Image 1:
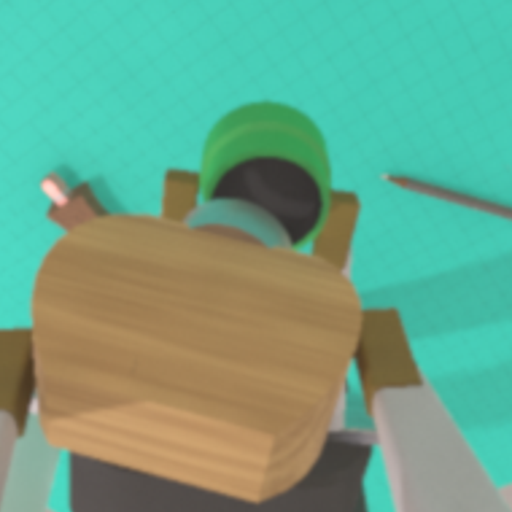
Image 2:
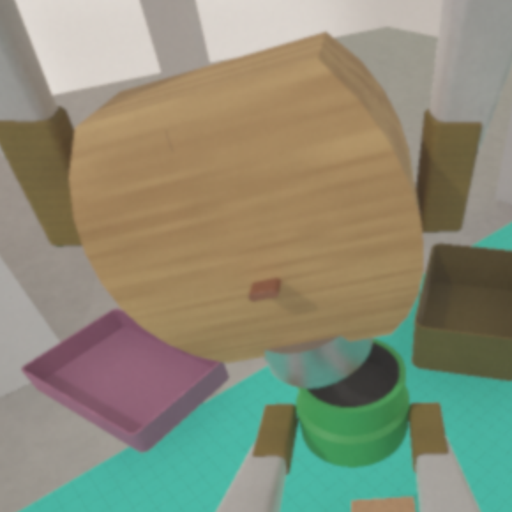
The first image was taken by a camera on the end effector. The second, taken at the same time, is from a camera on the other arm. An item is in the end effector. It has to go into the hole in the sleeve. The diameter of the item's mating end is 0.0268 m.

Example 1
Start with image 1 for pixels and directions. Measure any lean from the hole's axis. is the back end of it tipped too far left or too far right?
left
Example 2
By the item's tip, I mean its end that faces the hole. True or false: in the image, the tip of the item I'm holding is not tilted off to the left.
True
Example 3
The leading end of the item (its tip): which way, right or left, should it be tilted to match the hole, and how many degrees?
Left, 12°
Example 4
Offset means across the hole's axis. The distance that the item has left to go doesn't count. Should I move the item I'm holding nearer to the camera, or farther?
I should move it nearer.
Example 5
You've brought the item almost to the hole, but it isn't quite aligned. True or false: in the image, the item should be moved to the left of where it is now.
False
